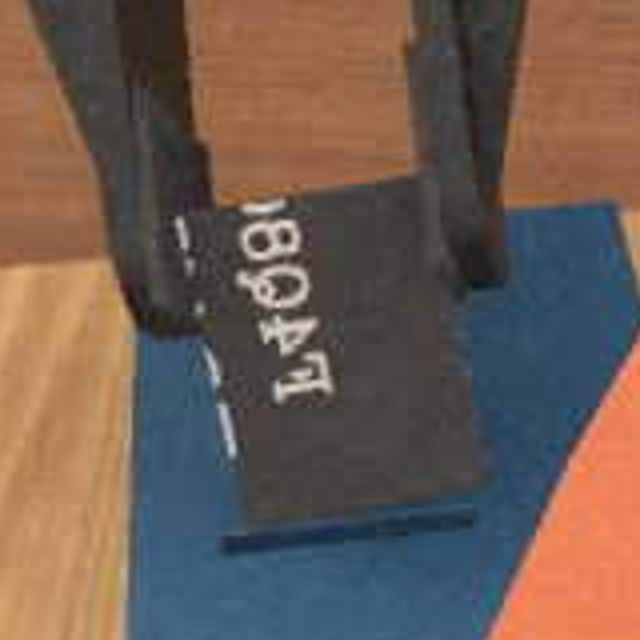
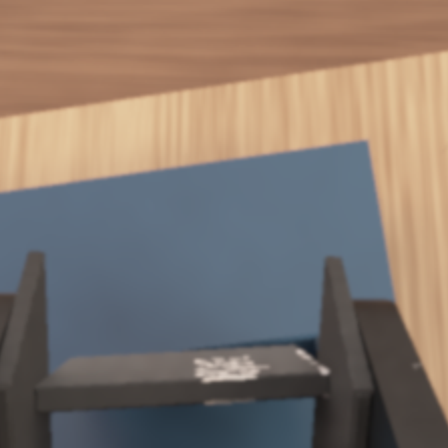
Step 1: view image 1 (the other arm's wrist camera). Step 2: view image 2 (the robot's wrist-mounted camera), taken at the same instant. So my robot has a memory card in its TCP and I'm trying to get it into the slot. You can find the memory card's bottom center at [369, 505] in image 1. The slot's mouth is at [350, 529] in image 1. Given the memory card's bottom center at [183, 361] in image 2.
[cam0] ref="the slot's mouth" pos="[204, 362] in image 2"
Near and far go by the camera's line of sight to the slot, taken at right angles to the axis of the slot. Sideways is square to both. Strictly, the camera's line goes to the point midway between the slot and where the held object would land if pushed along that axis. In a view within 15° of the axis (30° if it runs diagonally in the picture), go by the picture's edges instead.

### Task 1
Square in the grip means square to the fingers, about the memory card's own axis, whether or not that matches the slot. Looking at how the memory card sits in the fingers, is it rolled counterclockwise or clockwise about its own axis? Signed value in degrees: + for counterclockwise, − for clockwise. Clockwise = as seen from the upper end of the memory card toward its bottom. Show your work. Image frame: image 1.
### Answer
Across its bottom, its midline runs from [248, 527] to [490, 483]
Square in the fingers, that would run from [249, 524] to [489, 486]
So it's rolled about 4° counterclockwise
Answer: +4

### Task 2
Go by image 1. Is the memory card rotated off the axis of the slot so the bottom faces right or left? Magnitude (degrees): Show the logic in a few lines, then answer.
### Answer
Bottom at [369, 505]
30 mm back along its center line: [308, 215]
If it were straight, that would be at [347, 263]
The difference has a component of 34.1 px left
At about 10.95 px/mm, that's 34.1 / 10.95 = 3.1 mm
Its upper end leans asin(3.1 / 30) = 6° that way, so its bottom points right
Answer: Right, 6 degrees

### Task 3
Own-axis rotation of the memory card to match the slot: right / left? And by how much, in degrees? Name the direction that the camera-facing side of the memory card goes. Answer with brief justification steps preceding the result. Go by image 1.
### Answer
Across its bottom, its midline runs from [248, 527] to [490, 483]
Matched to the slot, that would run from [248, 530] to [489, 481]
So it's rolled about 3° left
Answer: Right, 3 degrees

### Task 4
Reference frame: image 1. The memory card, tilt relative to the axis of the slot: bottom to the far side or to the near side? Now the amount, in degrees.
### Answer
Near side, 23 degrees
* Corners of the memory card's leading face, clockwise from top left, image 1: [249, 524], [489, 479], [490, 486], [247, 531]
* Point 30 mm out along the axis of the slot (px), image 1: [326, 290]
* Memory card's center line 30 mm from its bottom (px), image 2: [182, 389]
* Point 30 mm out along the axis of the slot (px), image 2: [159, 258]
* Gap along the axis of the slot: 2.6 mm
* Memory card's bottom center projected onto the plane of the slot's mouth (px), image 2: [186, 368]
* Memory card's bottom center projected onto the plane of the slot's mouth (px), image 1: [371, 524]
